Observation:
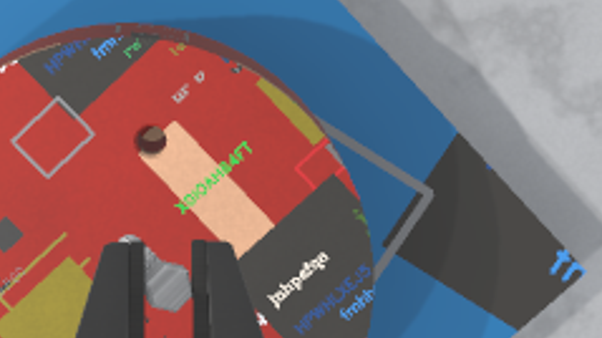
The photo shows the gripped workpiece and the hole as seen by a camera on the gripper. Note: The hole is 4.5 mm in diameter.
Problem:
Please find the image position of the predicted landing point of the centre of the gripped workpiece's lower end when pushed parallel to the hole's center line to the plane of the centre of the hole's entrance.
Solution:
(136, 147)
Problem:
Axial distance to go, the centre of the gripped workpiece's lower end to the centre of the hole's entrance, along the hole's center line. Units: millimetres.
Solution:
Hard to tell when looking along the axis: roughly 60 to 88 mm. A side view would settle it.
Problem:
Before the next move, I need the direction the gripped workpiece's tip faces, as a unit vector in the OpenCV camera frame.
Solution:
[-0.22, -0.22, 0.95]
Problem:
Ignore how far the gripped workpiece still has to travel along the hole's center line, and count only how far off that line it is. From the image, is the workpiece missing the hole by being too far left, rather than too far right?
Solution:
Yes
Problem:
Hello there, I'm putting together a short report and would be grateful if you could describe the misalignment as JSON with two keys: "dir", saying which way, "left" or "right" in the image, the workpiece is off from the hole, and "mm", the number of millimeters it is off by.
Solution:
{"dir": "left", "mm": 2}
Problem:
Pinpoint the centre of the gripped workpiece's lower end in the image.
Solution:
(128, 246)
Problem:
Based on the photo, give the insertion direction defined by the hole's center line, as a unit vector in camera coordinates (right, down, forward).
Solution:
[0.01, -0.23, 0.97]
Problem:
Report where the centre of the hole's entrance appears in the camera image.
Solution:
(152, 141)
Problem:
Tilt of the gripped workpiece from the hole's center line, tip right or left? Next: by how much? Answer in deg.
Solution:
14 deg left
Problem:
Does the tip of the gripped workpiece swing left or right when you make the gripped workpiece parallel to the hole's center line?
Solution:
Right
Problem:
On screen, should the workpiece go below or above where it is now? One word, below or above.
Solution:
above
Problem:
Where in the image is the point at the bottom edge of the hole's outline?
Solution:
(151, 155)
